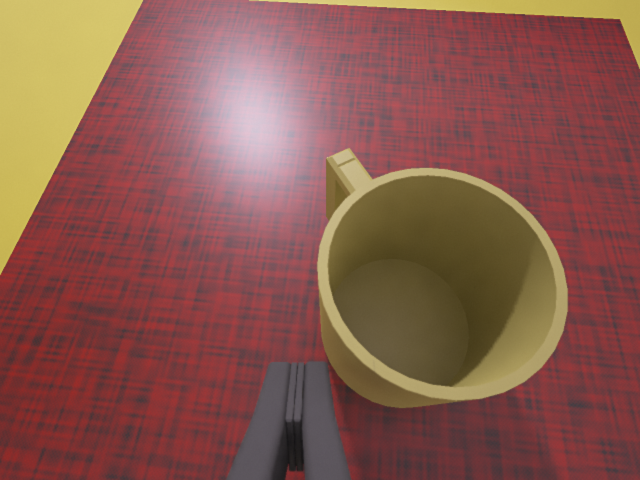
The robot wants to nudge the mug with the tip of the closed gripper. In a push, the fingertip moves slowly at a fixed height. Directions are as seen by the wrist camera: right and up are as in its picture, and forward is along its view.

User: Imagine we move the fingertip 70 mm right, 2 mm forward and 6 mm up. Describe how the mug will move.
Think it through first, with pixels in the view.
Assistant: The push goes from (299, 386) to (482, 367).
In the view, it goes mostly right.
The center of mass is at (402, 296). Projected to the push's height, it's at (410, 282).
The push's line passes below the center of mass.
Pushing right, below the center of mass, turns it counterclockwise.
Answer: It slides, and turns counterclockwise by about 40° (seen from above).

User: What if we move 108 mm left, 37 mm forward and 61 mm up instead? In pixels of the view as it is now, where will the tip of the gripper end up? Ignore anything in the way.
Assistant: (77, 226)

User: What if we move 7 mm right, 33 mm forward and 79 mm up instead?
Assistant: (318, 189)

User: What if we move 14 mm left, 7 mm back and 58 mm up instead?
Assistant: (259, 230)

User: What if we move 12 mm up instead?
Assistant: (299, 353)

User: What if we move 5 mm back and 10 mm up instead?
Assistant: (298, 363)

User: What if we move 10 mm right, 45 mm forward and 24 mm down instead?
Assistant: (323, 397)

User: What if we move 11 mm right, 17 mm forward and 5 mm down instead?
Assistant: (328, 382)

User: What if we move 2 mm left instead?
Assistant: (294, 386)
